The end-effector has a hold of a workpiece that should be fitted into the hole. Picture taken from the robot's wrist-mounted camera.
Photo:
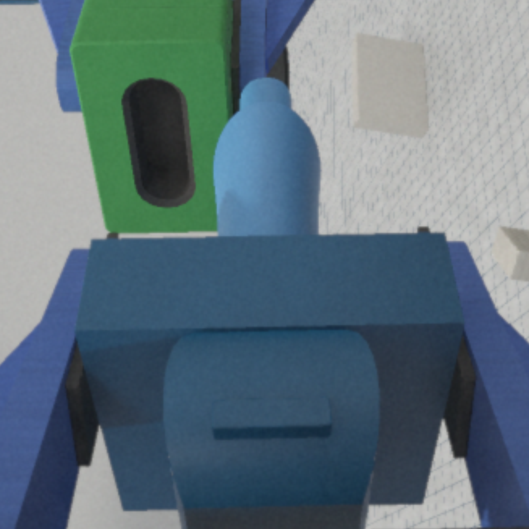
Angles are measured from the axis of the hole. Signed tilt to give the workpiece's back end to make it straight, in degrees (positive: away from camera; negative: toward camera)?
-3°
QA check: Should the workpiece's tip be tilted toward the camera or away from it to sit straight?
The tip should be tilted 3° away from the camera.
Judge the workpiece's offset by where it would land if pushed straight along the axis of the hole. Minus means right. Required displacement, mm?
16.6 mm
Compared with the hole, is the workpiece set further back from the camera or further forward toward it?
Further forward
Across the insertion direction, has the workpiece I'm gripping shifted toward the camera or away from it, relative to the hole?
It has shifted toward the camera.
